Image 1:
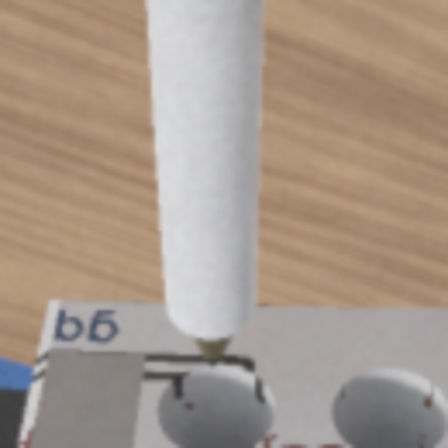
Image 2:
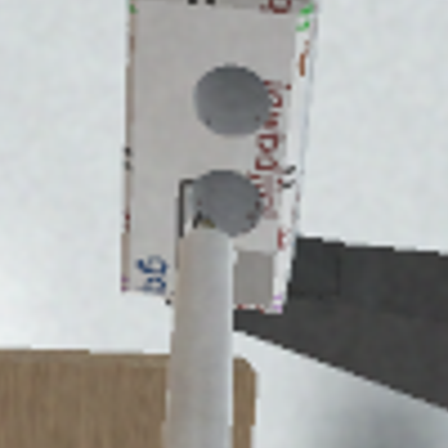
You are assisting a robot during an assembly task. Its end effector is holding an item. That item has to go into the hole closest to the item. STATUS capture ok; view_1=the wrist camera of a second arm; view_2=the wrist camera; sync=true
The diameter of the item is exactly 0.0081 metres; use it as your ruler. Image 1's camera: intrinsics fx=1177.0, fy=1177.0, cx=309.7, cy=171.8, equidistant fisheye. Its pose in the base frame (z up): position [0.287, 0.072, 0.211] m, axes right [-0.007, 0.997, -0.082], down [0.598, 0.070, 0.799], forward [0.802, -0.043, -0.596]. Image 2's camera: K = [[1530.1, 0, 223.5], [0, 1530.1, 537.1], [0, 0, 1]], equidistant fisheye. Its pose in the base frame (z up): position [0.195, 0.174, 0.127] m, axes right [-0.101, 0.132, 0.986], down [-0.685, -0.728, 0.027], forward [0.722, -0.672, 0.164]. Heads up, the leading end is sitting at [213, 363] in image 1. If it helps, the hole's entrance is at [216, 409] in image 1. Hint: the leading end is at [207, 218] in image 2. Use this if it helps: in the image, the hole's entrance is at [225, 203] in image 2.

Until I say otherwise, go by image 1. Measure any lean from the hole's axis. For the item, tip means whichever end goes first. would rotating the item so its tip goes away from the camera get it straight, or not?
no
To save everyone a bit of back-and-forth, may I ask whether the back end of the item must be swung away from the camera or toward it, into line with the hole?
Away
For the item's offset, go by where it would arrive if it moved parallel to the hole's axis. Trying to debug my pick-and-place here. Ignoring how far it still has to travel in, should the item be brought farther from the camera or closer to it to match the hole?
Closer
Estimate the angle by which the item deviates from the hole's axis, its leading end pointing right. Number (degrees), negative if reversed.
-0.7
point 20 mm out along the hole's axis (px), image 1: [209, 263]
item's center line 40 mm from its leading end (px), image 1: [206, 44]
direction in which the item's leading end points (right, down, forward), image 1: [-0.05, 0.69, 0.73]
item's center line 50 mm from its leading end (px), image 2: [198, 418]
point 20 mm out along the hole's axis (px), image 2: [205, 272]
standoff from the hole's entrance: 4.6 mm
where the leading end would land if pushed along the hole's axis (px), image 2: [211, 203]
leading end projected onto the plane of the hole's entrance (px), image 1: [214, 393]
